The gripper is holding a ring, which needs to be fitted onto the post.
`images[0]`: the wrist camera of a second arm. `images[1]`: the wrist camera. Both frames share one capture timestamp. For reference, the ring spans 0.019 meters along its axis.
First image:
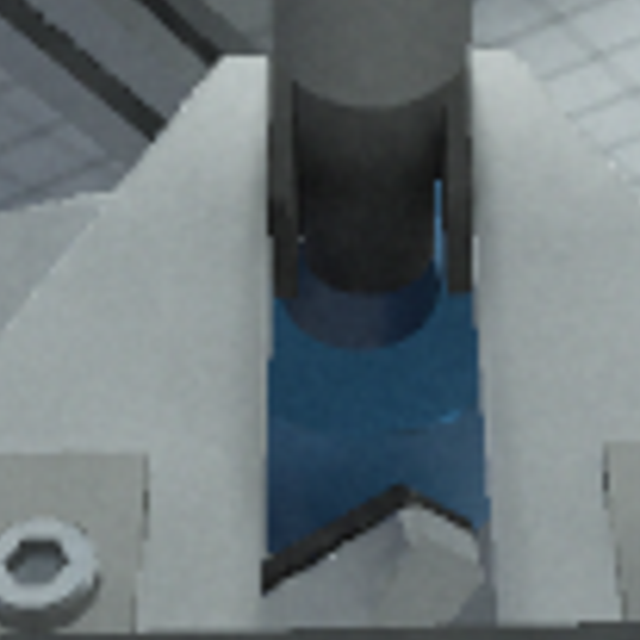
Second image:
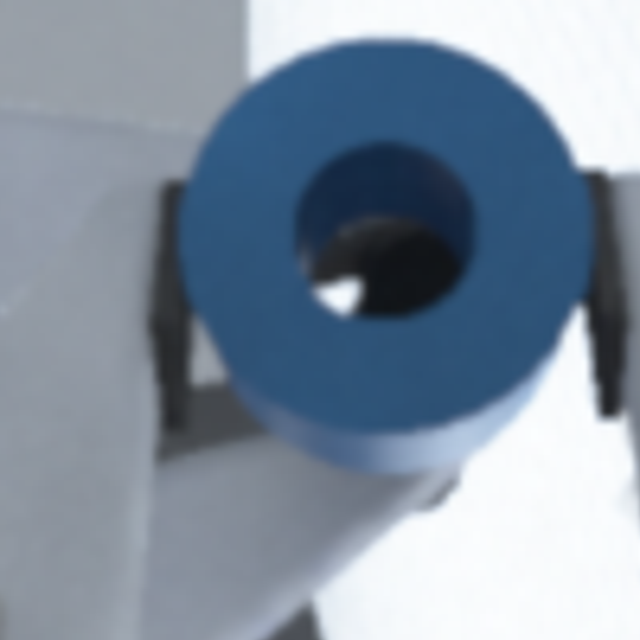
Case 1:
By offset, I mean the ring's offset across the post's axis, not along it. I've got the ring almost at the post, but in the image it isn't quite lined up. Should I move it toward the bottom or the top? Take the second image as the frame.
top

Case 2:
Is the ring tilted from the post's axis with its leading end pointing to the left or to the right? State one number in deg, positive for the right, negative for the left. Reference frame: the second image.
0
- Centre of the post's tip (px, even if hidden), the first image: (367, 252)
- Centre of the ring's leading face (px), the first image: (359, 283)
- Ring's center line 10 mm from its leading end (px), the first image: (358, 364)
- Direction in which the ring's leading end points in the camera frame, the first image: [0.02, -0.64, -0.77]
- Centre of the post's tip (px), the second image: (420, 278)
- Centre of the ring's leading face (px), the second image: (387, 294)
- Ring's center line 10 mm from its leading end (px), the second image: (386, 262)
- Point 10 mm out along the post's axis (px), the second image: (422, 245)
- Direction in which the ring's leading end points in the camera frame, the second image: [0.03, 0.23, 0.97]
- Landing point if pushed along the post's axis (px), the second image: (387, 294)
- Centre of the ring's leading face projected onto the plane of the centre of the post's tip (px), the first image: (359, 281)

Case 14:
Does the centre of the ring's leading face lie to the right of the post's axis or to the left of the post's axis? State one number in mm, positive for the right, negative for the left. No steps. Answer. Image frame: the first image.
-0.5
